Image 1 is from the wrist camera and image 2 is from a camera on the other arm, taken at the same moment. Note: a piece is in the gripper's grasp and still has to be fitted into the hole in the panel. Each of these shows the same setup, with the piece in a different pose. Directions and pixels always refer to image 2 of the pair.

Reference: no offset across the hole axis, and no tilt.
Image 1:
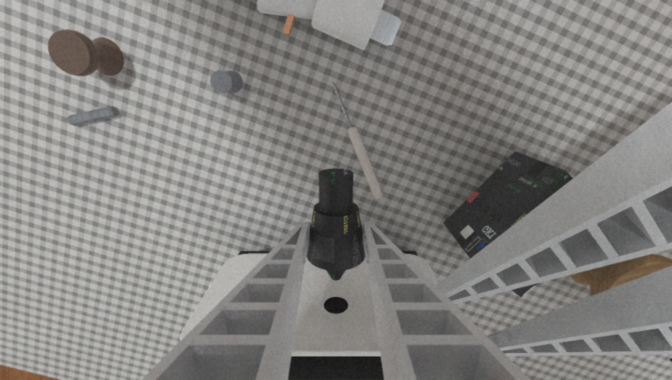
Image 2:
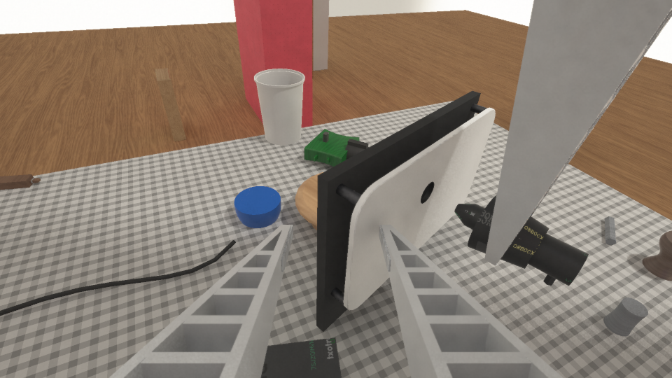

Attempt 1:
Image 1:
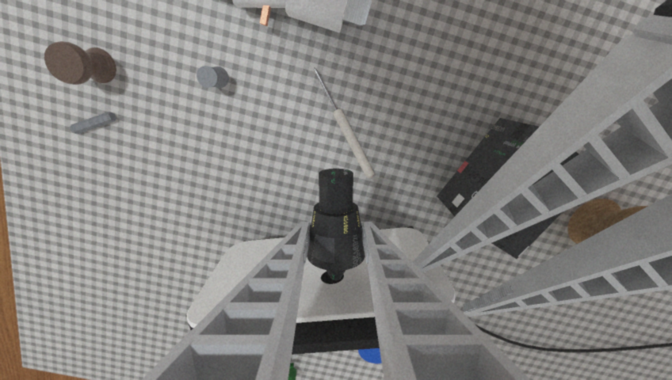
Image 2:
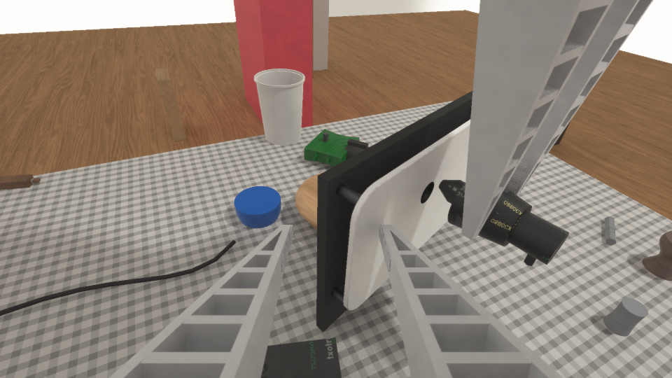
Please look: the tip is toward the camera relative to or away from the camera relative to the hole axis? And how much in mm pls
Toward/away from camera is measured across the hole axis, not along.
toward, 9.1 mm
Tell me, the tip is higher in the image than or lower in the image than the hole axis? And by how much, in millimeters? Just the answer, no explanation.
higher, 7.5 mm
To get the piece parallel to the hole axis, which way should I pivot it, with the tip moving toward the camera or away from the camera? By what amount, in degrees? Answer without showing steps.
toward, 4°
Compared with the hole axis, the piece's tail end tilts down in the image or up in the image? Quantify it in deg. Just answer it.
down, 3°
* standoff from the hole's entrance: 7.4 mm

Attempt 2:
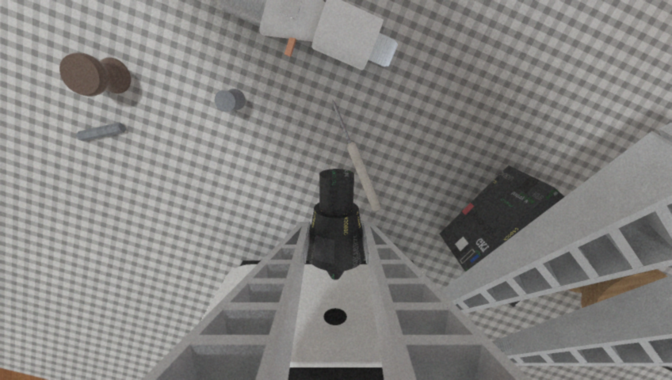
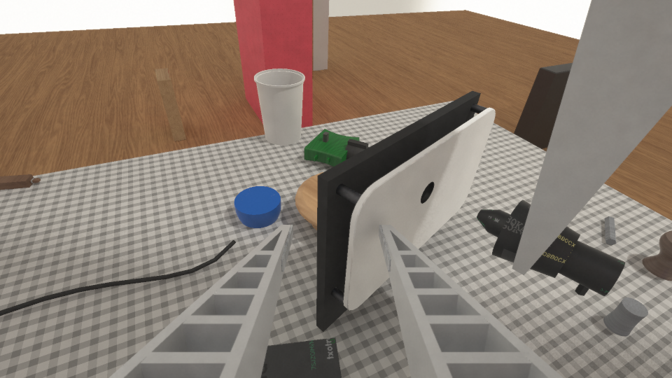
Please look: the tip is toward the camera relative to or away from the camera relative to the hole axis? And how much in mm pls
toward, 2.0 mm
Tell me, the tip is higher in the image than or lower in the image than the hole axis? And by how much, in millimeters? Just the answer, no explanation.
higher, 2.3 mm
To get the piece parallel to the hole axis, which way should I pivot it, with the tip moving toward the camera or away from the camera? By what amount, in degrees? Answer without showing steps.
toward, 2°
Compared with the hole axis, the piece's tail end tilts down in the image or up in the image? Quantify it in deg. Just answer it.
up, 1°
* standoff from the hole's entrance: 29.0 mm

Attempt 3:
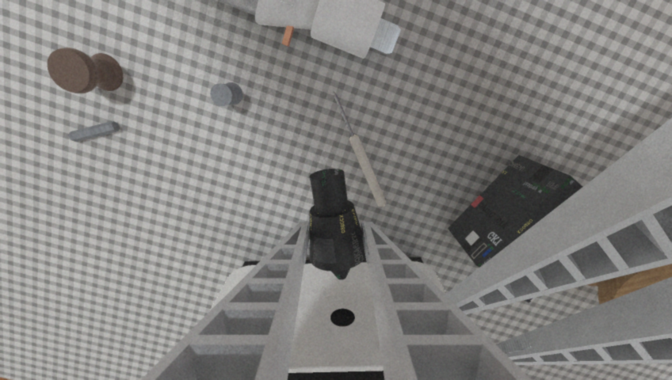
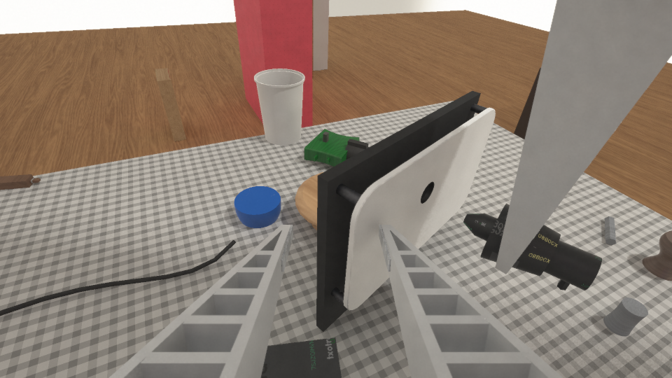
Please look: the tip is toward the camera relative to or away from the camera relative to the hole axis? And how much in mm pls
away, 2.0 mm
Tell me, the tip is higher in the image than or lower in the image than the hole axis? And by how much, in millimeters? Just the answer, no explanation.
lower, 2.7 mm
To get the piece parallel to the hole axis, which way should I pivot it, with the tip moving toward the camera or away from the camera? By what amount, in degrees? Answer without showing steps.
away, 4°
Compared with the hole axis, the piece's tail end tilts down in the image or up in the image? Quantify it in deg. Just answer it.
up, 4°
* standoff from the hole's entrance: 23.5 mm
